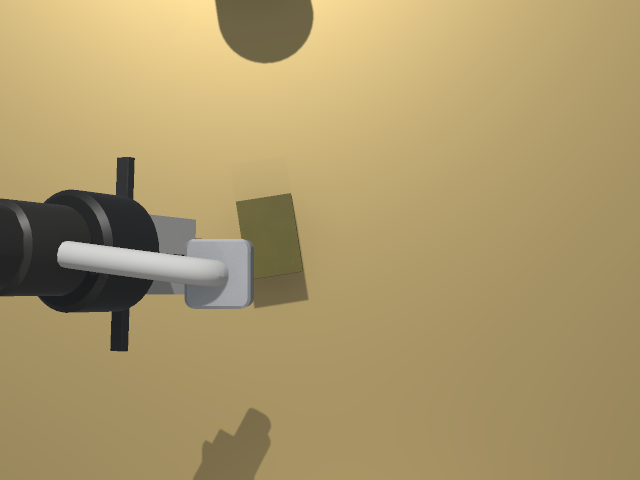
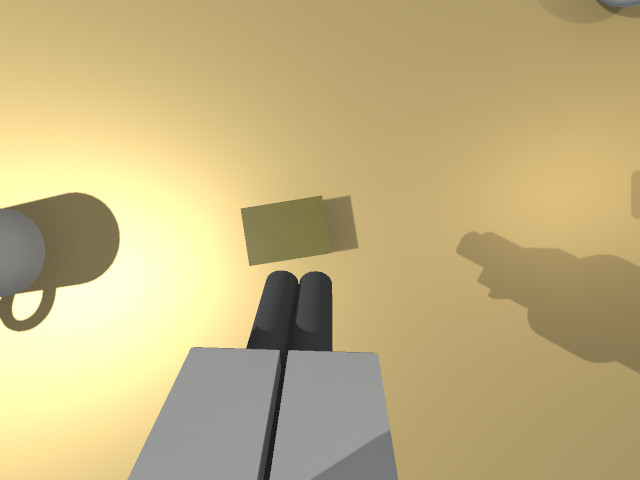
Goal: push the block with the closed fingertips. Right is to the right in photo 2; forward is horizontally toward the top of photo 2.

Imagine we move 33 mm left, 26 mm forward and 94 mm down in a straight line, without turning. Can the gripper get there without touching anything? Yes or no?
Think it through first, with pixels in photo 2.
Path of the gripper's tip: [299, 290] to [262, 232]
Height above the table: 150 mm to 56 mm
Nothing is in the way.
Answer: Yes
